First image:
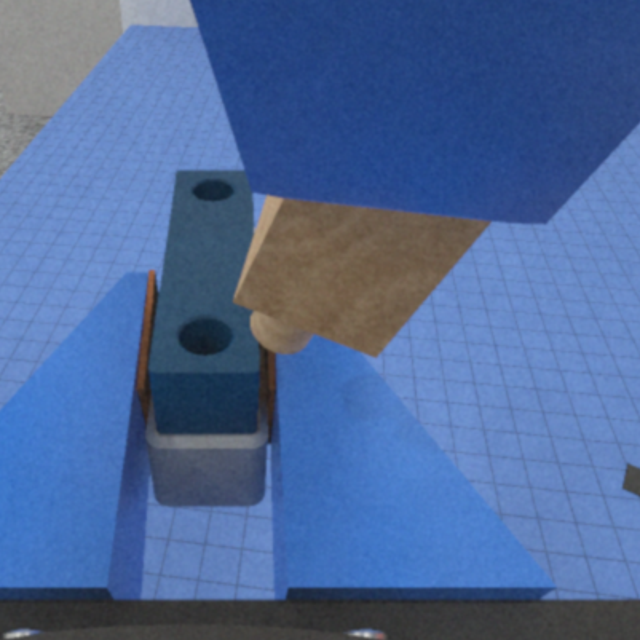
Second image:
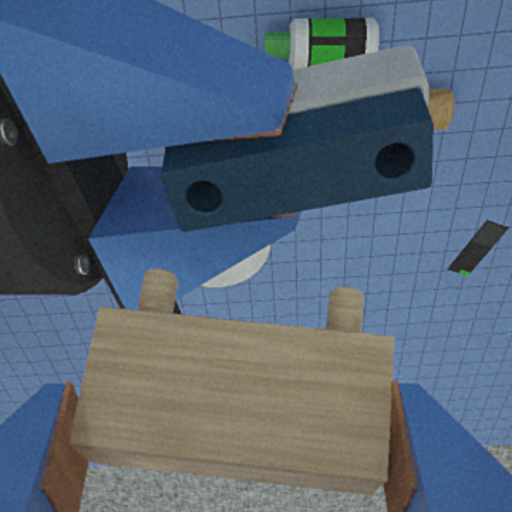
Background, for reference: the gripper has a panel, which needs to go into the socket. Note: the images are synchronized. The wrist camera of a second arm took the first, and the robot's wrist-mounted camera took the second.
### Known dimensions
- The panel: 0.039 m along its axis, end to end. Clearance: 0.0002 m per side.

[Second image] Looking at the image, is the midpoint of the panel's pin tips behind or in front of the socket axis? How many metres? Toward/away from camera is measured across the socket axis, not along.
0.0147 m behind

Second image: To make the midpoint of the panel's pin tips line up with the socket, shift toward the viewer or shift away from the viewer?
toward

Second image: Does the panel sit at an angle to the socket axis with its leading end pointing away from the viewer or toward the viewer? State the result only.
toward

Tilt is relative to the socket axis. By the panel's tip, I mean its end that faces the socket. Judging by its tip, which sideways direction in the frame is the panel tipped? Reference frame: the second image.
Right

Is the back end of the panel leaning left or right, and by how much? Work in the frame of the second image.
Left, 8°

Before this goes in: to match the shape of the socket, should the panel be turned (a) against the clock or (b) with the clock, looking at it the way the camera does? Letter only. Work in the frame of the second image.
a

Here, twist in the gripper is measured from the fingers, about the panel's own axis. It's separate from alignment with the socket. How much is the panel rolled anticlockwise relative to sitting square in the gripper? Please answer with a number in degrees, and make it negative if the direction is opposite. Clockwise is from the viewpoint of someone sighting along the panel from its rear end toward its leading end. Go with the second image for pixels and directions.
1
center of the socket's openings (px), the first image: [210, 251]
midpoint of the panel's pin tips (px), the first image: [304, 223]
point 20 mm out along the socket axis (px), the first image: [206, 135]
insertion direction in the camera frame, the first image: [0.00, 0.78, 0.63]
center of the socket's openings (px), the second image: [296, 180]
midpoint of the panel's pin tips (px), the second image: [253, 284]
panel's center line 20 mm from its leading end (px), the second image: [240, 376]
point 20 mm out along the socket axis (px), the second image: [301, 245]
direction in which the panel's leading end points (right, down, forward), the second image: [0.12, -0.94, 0.31]
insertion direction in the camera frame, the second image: [0.00, -0.79, 0.61]
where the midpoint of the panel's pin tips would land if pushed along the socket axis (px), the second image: [253, 243]
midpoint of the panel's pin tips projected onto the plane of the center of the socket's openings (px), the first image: [298, 299]
